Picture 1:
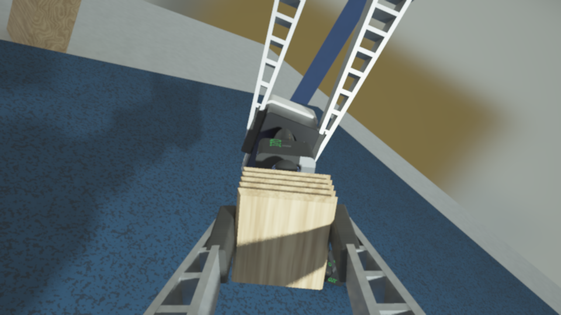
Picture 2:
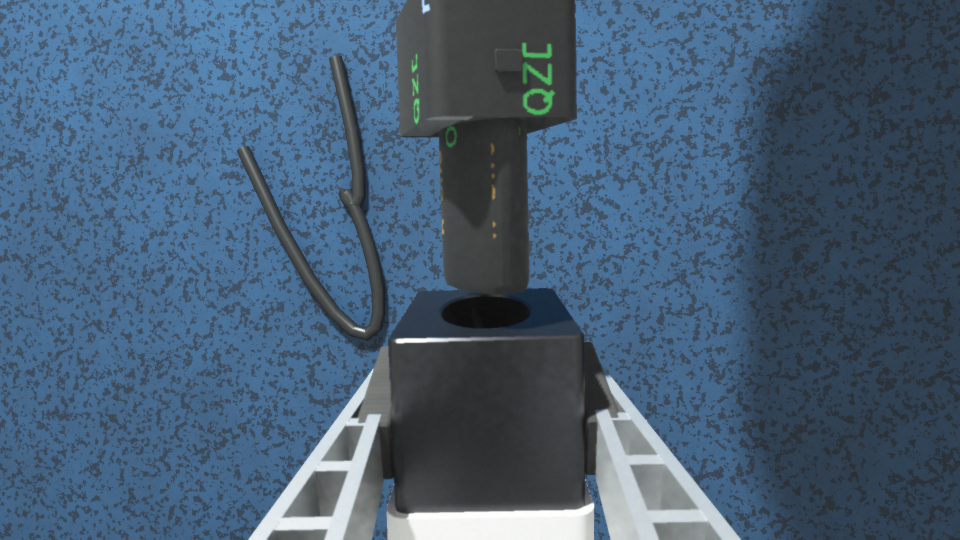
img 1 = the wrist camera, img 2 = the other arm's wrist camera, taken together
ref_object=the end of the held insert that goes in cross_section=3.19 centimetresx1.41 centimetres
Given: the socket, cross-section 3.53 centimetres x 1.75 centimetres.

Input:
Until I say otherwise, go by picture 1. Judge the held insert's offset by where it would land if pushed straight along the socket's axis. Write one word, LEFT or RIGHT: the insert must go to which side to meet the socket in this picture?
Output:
LEFT
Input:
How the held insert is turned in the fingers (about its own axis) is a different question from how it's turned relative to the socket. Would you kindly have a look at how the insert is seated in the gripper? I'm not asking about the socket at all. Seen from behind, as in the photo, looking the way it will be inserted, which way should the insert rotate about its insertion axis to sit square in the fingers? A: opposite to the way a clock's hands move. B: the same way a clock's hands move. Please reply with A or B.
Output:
A
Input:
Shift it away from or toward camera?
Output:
Away
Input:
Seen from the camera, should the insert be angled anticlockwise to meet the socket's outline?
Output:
No
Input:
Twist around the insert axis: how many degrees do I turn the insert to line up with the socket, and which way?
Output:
15.8°, clockwise
